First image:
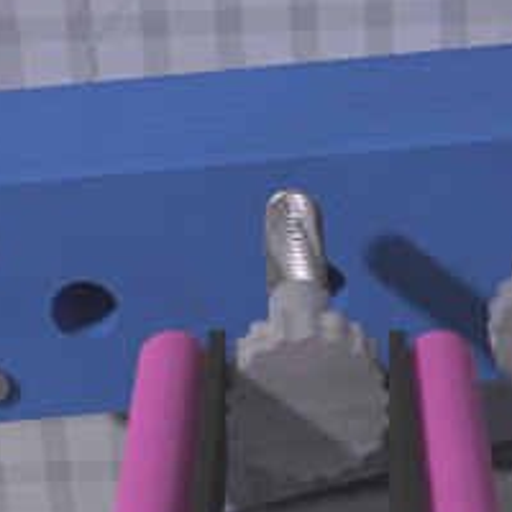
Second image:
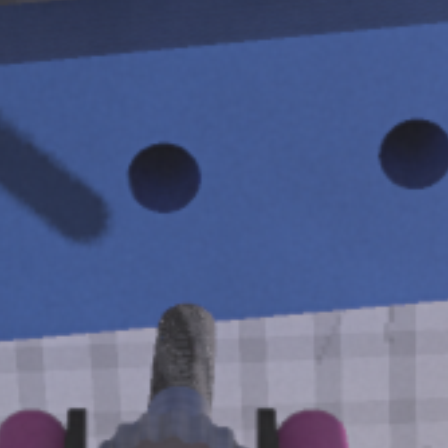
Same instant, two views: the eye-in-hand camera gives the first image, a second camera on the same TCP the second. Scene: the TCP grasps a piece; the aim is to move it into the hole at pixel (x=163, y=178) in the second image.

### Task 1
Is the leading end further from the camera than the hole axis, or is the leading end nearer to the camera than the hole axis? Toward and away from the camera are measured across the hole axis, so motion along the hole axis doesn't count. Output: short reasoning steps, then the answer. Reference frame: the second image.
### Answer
The second image: leading end at (186, 328), hole at (163, 178)
The first image: leading end at (292, 214), hole at (314, 291)
Let g be the gap along the axis, d the offset away from the second image's camera, and s the offset to the right in the second image
s ≈ 2.2 mm
In the second image it looks 15.0 mm out along the axis: 0.3 g + 0.95 d - 0.02 s = 15.0
In the first image it looks -7.9 mm out along the axis: 0.47 g - 0.88 d = -7.9
Solving: g = 8.1 mm, d = 13.3 mm
Answer: further
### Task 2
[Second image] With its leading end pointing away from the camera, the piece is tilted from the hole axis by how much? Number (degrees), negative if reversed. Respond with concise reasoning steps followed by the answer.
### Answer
Leading end at (186, 328)
20 mm back along its center line: (179, 414)
If it were straight, that would be at (188, 410)
The difference has a component of 3.8 px further from the camera
At about 10.08 px/mm, that's 3.8 / 10.08 = 0.4 mm
Its back end leans asin(0.4 / 20) = 1° that way, so its leading end points nearer to the camera
Answer: -1
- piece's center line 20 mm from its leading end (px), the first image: (299, 304)
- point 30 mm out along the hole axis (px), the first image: (315, 438)
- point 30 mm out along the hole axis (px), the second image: (162, 281)
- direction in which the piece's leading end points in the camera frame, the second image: [0.04, -0.37, 0.93]
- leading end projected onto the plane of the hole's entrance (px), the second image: (186, 300)
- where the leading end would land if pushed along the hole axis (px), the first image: (293, 181)
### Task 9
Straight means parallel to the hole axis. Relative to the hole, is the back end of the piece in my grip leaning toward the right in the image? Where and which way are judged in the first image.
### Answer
Yes
